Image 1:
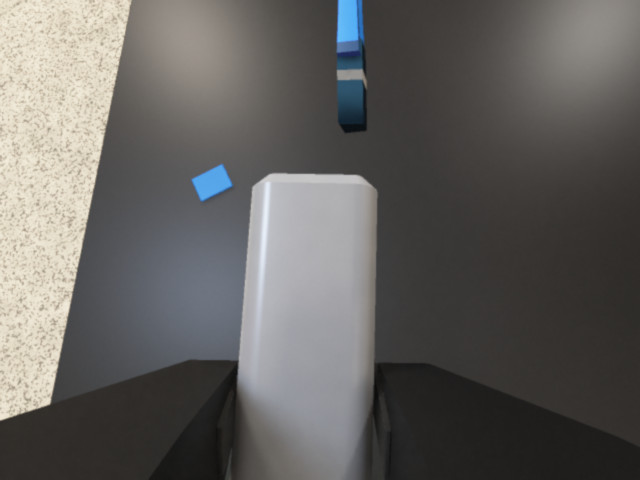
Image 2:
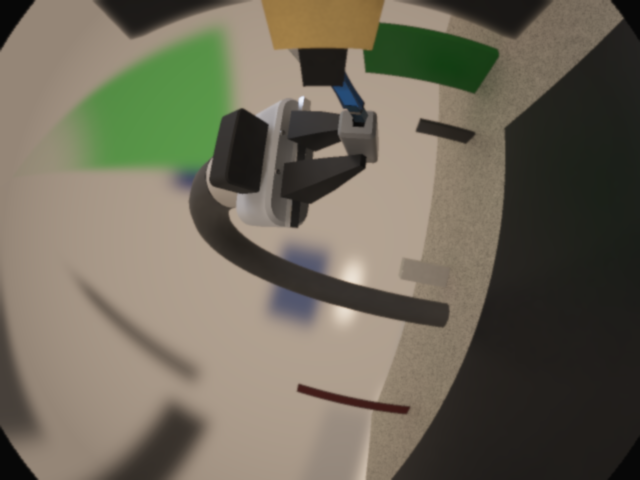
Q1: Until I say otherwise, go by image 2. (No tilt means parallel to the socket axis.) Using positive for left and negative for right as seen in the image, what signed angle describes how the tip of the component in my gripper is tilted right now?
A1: -9.8°

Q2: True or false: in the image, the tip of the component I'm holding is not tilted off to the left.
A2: True

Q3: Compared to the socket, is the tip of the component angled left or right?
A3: Right.

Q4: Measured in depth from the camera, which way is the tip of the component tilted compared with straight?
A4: Toward the camera

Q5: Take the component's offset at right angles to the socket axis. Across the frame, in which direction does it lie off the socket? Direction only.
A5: right

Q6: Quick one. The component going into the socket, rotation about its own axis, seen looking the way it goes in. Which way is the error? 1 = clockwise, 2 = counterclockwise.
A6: 1

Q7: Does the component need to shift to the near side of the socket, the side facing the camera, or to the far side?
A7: far
